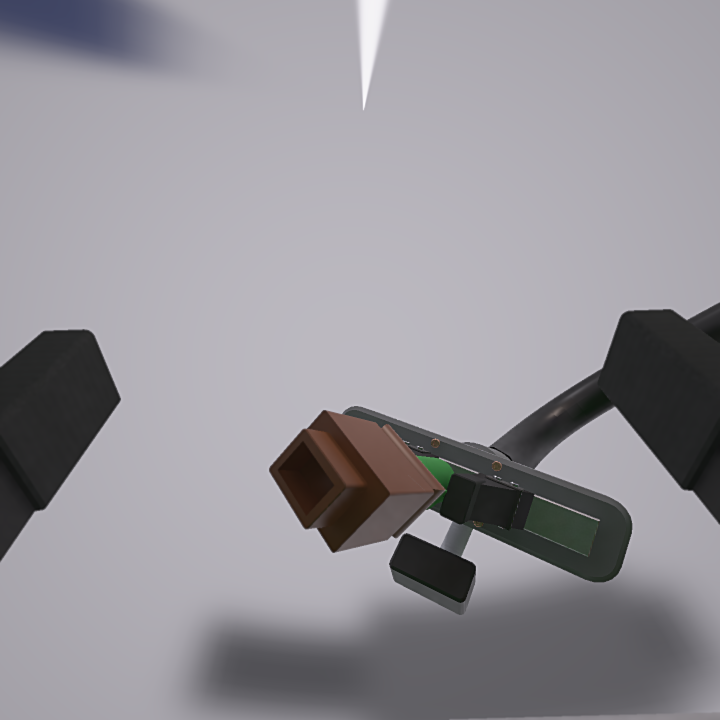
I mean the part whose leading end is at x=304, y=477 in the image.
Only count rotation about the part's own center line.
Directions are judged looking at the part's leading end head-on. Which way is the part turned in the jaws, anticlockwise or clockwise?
Clockwise
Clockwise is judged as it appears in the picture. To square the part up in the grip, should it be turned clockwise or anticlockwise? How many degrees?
Anticlockwise, 26°
